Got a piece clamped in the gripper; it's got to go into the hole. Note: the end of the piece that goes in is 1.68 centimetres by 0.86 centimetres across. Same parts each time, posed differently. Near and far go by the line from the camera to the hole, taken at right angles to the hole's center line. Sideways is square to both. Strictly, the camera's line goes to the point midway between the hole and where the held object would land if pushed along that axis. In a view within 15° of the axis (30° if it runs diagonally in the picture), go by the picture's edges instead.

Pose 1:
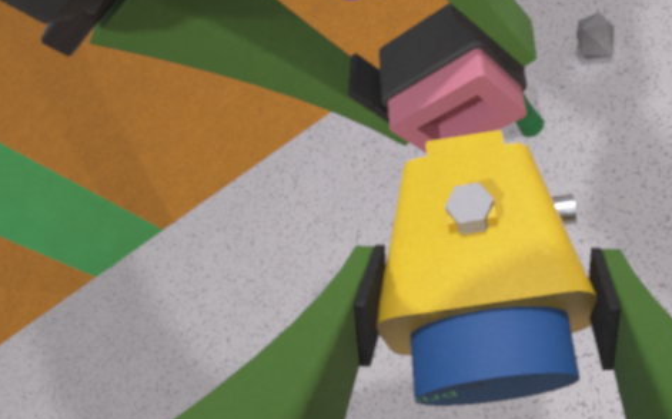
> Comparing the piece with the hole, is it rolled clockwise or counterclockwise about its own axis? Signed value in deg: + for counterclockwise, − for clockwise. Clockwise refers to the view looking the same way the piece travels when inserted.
-29
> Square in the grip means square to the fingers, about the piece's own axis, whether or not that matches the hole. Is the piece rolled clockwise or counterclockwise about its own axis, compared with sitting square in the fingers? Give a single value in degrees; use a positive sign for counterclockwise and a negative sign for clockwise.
+6
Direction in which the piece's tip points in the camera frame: [-0.12, -0.89, 0.45]
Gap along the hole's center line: 9 mm

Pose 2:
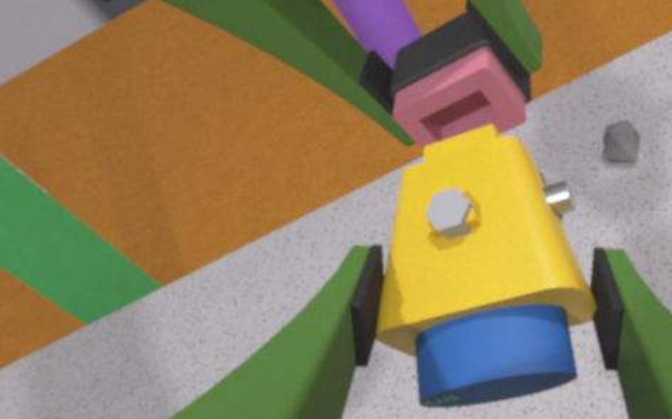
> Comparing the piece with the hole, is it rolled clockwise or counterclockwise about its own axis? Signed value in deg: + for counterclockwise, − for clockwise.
-10
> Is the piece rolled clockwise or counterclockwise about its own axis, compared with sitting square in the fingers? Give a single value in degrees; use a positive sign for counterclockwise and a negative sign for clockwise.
+22
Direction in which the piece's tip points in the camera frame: [-0.12, -0.90, 0.43]
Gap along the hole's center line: 13 mm

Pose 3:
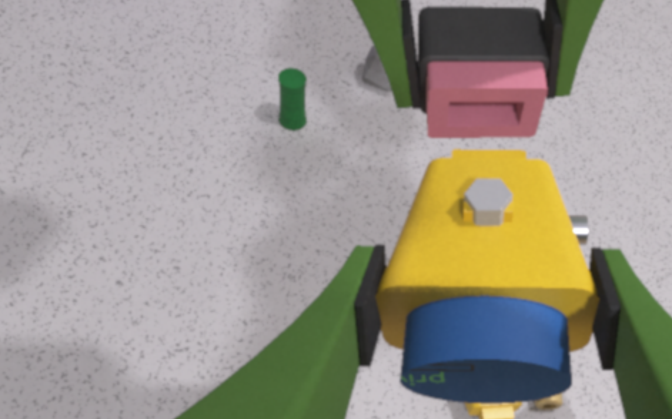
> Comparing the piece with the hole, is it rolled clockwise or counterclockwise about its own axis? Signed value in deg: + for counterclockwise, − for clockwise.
+5
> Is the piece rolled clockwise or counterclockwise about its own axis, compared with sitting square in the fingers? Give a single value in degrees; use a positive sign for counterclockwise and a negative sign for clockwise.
0
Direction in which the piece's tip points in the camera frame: [0.02, -0.79, 0.61]
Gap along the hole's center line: 12 mm

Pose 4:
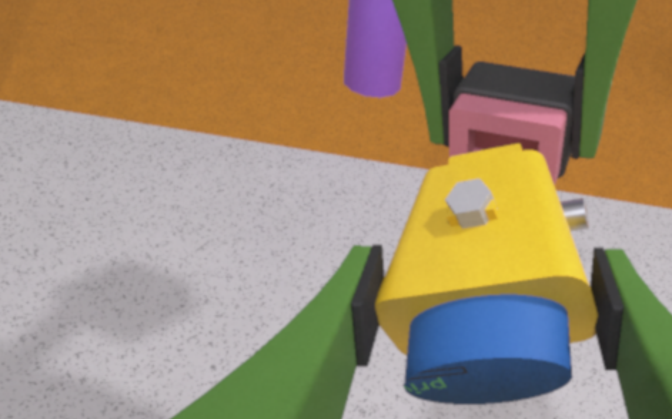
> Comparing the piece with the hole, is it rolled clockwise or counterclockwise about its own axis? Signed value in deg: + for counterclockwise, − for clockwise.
+16
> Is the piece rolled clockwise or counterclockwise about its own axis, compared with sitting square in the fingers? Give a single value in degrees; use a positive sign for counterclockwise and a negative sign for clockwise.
+16
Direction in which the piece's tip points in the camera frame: [0.02, -0.79, 0.61]
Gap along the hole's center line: 9 mm

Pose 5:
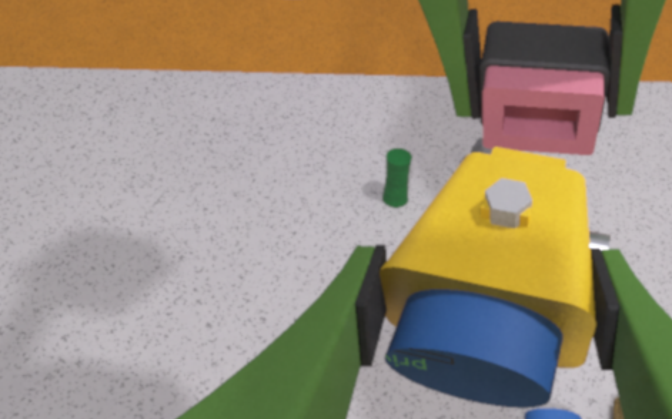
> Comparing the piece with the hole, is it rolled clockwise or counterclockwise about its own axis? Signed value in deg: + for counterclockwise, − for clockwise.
0
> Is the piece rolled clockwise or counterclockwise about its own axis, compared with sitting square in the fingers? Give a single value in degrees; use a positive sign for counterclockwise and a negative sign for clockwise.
0
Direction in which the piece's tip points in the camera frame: [0.25, -0.77, 0.59]
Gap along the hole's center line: 10 mm

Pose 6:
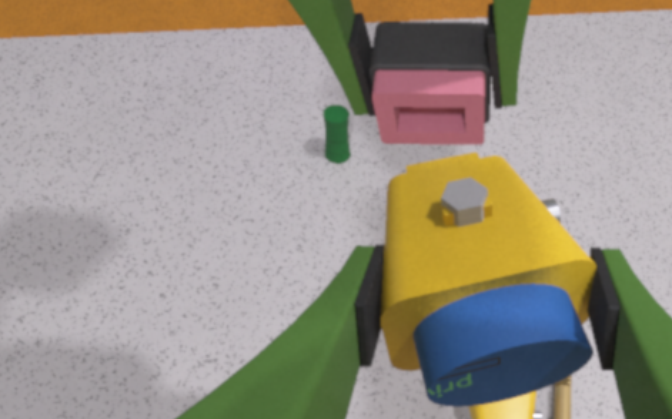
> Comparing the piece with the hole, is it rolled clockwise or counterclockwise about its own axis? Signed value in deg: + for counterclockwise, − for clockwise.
0
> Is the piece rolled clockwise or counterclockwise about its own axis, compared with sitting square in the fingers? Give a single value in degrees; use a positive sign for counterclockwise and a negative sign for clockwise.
+1
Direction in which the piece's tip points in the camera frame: [-0.26, -0.73, 0.64]
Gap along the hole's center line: 19 mm

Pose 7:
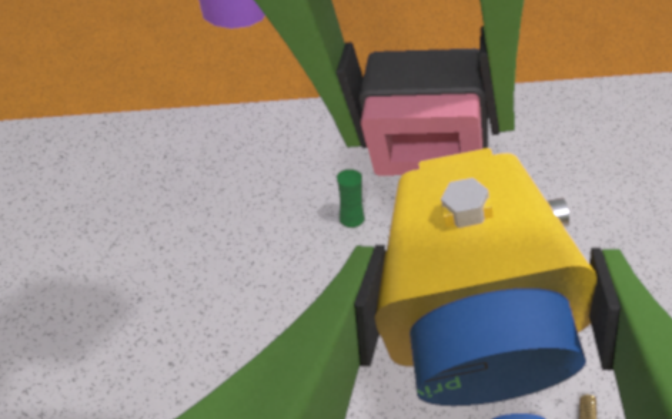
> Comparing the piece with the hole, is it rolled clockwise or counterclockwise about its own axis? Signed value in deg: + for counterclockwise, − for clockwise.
+3
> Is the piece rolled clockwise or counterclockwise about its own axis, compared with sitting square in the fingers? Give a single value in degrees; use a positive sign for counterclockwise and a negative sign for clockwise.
+6
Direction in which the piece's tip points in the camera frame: [-0.17, -0.76, 0.63]
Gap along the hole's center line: 7 mm

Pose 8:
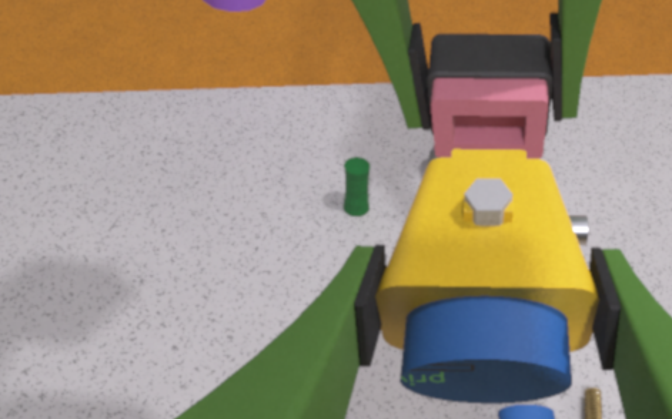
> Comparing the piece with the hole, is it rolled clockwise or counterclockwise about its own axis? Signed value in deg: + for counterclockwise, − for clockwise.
0
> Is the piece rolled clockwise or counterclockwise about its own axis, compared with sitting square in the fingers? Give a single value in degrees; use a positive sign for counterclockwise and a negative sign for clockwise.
0
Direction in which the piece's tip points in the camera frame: [0.02, -0.79, 0.61]
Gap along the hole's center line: 11 mm
